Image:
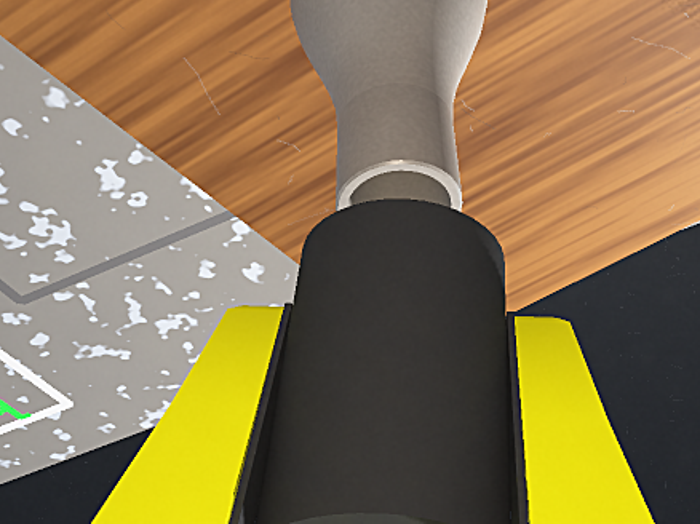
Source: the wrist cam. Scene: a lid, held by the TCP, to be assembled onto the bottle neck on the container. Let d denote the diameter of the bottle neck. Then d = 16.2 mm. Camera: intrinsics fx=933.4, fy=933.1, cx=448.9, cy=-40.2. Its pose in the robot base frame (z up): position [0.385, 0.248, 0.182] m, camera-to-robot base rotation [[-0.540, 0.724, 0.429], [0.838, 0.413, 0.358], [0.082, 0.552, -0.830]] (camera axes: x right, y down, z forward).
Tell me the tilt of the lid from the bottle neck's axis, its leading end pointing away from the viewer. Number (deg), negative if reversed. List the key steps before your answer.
If it were straight, the lid would be seen about 51° from end-on
It's seen about 56° from end-on
Its tail end leans 56 - 51 = 5° away from the viewer, so its leading end points toward the viewer
Answer: -5

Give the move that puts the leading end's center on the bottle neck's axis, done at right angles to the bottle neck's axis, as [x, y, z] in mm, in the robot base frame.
[8.6, 5.4, 0.0]

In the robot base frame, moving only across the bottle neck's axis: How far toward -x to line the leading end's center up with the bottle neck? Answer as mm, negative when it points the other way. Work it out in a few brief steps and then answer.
Move to the right ≈ -0.2 mm, along [-0.55, 0.84, 0.00]
Move away from the viewer ≈ 10.1 mm, along [0.84, 0.55, 0.00]
x: -0.2 × -0.55 + 10.1 × 0.84 = 8.6 mm
Answer: -8.6

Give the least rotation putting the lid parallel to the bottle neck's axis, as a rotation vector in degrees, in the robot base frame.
[-3, -7, 0]

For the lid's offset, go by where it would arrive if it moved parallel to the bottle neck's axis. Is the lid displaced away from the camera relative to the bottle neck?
No

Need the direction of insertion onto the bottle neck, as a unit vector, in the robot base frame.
[0.00, 0.00, -1.00]

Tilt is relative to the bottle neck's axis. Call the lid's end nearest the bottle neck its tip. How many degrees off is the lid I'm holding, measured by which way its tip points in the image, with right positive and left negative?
6°

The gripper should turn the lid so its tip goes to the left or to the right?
So the tip goes to the left.

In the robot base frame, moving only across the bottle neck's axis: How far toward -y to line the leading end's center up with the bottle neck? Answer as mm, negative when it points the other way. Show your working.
Move to the right ≈ -0.2 mm, along [-0.55, 0.84, 0.00]
Move away from the viewer ≈ 10.1 mm, along [0.84, 0.55, 0.00]
y: -0.2 × 0.84 + 10.1 × 0.55 = 5.4 mm
Answer: -5.4

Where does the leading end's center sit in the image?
[403, 260]

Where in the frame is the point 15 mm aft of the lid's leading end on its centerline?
[393, 399]

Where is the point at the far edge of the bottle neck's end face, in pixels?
[401, 249]

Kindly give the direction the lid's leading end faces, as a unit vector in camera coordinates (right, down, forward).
[0.02, -0.62, 0.78]

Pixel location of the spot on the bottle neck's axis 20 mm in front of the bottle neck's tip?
[406, 348]

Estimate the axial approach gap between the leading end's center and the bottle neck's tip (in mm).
16.3

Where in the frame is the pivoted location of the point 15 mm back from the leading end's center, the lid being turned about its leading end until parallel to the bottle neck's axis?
[410, 391]

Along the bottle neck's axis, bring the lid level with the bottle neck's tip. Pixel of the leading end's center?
[398, 150]
